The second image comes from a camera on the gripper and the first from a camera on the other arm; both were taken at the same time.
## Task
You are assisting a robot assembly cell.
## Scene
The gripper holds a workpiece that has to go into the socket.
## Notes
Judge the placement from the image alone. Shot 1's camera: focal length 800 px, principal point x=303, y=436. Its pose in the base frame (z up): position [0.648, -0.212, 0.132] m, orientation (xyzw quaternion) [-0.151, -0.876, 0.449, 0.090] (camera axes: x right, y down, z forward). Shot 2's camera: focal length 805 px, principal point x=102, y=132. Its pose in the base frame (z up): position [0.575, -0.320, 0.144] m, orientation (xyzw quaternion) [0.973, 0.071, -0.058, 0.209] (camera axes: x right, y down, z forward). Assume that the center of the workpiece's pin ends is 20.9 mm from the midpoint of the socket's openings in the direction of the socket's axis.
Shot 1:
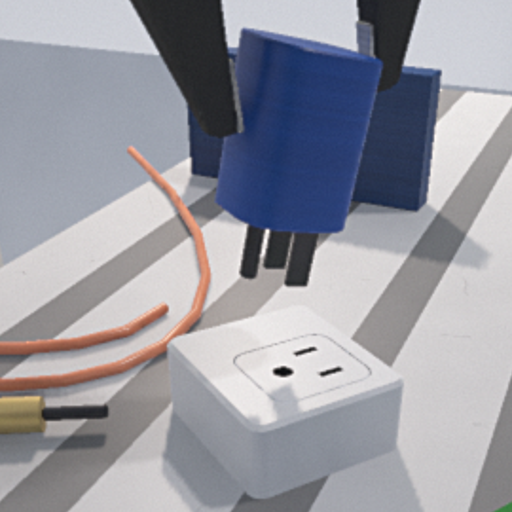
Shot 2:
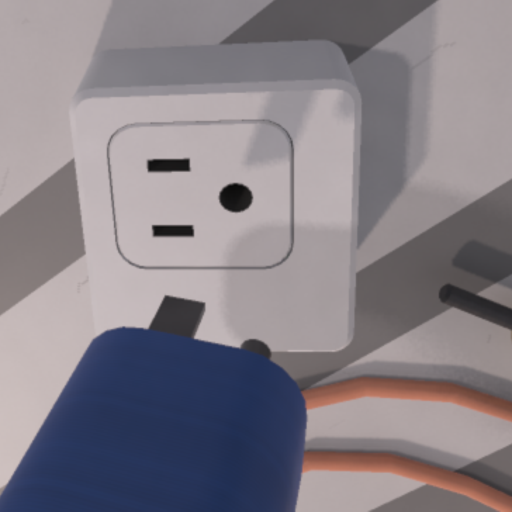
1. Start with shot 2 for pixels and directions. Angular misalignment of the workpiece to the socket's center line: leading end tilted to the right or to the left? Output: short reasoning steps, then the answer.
Leading end at x=217, y=342
30 mm back along its center line: x=162, y=493
If it were straight, that would be at x=214, y=502
The difference has a component of 52.5 px to the left
At about 8.41 px/mm, that's 52.5 / 8.41 = 6.2 mm
Its back end leans asin(6.2 / 30) = 12° that way, so its leading end points to the right
Answer: Right
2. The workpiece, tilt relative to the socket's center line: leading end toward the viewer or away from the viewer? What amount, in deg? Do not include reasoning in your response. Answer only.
0°
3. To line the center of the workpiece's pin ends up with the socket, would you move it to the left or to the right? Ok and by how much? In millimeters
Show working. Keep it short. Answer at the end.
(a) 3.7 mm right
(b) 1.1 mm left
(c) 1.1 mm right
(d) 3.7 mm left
Leading end at x=217, y=342, socket at x=200, y=198
Gap along the axis ≈ 20.9 mm
Pushed straight in, it lands at x=219, y=266
Its miss has a component of 21.4 px to the right
Scale that way ≈ 5.83 px/mm
Offset = 21.4 / 5.83 = 3.7 mm
Answer: d
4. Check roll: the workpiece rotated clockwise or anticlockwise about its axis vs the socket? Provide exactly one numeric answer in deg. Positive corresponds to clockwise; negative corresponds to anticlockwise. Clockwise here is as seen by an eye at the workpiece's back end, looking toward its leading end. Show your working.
Across its leading end, its midline runs from x=165, y=331 to x=271, y=353
Matched to the socket, that would run from x=166, y=334 to x=271, y=350
So it's rolled about 4° clockwise
Answer: 4
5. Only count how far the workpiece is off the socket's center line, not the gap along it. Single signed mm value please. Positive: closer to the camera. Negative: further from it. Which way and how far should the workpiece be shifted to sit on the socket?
13.4
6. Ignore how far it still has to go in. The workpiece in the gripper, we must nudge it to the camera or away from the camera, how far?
To the camera, 13.4 mm.
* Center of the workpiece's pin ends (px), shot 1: x=267, y=277
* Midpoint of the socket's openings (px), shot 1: x=301, y=366
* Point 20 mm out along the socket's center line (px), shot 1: x=303, y=298
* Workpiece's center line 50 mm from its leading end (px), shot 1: x=306, y=74
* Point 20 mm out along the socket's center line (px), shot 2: x=196, y=262
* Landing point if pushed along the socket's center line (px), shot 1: x=267, y=346
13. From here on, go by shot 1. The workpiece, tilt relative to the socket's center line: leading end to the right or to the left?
Left
